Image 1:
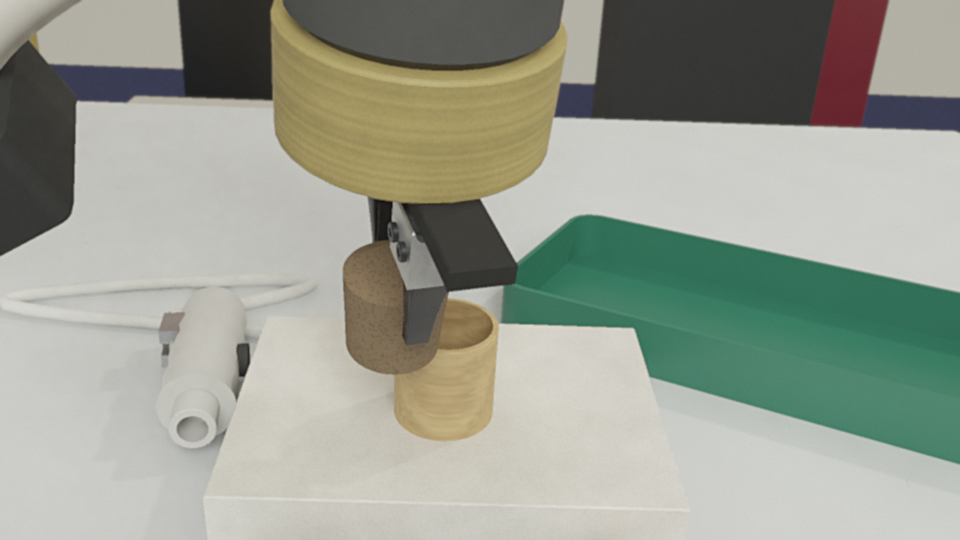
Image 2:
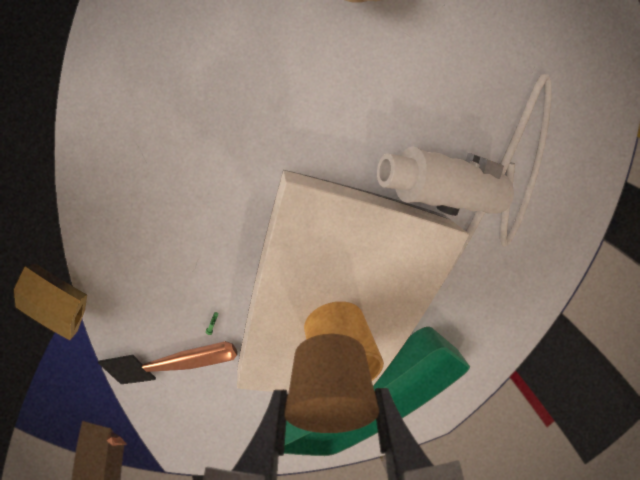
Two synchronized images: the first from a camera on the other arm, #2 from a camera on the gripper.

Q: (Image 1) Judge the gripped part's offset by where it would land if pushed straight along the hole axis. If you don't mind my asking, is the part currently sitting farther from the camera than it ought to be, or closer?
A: closer
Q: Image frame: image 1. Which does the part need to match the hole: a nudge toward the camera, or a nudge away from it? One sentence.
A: It needs a nudge away from the camera.
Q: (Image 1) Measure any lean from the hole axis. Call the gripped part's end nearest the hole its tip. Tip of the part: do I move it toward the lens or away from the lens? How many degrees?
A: Toward the lens, 9.2°
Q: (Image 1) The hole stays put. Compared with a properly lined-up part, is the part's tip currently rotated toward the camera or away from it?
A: The tip is rotated 9.2° away from the camera.
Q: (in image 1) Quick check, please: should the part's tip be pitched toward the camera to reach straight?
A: Yes
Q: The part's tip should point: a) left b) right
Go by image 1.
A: b
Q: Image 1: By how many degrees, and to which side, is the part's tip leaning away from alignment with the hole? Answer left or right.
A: 3.2 degrees, left
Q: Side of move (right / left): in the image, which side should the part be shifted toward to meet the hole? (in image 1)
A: Right
